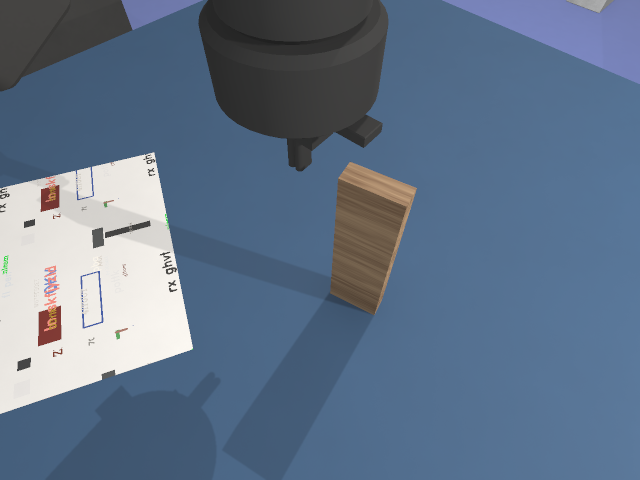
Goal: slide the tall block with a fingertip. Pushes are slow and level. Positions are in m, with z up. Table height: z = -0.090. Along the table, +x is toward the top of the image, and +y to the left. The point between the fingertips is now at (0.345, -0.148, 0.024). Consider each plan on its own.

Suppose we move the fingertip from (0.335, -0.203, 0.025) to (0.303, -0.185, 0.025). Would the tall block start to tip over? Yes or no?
Yes

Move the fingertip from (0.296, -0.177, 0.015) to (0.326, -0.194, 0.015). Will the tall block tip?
Yes.

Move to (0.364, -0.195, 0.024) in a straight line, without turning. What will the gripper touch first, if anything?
Nothing

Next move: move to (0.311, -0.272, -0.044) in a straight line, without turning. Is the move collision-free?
No

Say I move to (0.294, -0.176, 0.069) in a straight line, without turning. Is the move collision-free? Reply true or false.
true
